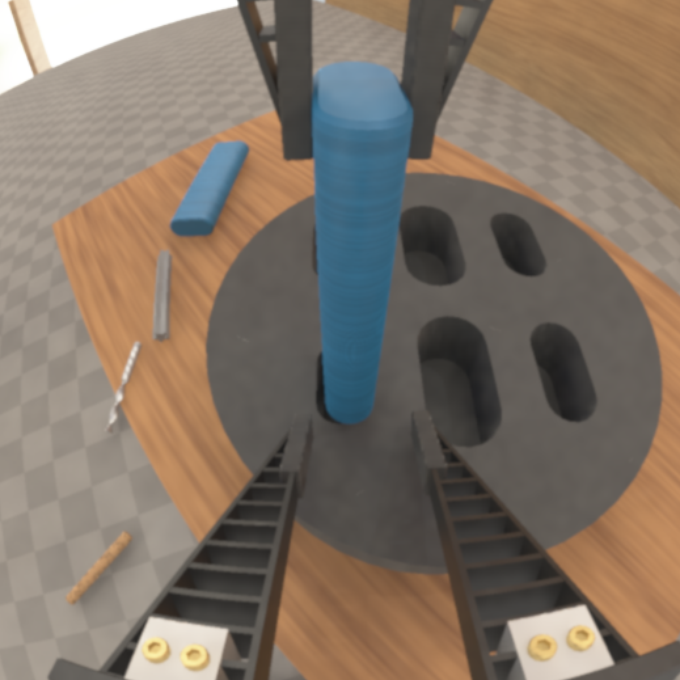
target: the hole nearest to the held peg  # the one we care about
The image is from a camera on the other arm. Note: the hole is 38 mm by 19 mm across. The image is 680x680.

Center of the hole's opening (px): (338, 381)
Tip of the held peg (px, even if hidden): (348, 383)
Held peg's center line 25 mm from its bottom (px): (349, 348)
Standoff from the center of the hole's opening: 3.2 mm
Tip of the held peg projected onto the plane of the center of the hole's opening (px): (348, 386)
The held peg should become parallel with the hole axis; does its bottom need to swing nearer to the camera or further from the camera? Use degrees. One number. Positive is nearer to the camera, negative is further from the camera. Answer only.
-0.8
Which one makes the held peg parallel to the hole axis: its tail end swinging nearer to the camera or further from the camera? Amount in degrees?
0.8° nearer
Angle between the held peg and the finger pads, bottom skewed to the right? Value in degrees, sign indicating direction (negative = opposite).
0.0
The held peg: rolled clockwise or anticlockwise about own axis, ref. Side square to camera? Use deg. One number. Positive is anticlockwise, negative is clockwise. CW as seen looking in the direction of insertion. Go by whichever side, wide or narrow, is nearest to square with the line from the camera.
5.2
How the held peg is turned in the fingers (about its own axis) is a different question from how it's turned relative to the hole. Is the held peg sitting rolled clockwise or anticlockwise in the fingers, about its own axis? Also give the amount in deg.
0.0°
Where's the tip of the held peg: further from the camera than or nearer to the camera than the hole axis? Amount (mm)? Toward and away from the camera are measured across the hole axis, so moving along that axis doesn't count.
2.6 mm nearer
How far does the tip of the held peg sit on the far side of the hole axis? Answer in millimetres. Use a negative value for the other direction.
-2.6
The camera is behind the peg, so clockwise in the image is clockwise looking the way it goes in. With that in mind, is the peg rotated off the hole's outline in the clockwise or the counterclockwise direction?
It's rotated off in the counterclockwise direction.
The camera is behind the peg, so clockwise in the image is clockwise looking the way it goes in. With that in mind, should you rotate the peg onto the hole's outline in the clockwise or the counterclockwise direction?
Rotate it in the clockwise direction.
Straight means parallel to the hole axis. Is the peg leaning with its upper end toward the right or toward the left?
Its upper end is leaning toward the right.
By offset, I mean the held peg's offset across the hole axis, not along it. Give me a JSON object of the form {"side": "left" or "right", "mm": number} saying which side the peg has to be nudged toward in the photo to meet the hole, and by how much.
{"side": "left", "mm": 3.8}
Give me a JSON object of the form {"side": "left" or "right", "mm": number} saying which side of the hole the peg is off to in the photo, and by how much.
{"side": "right", "mm": 3.8}
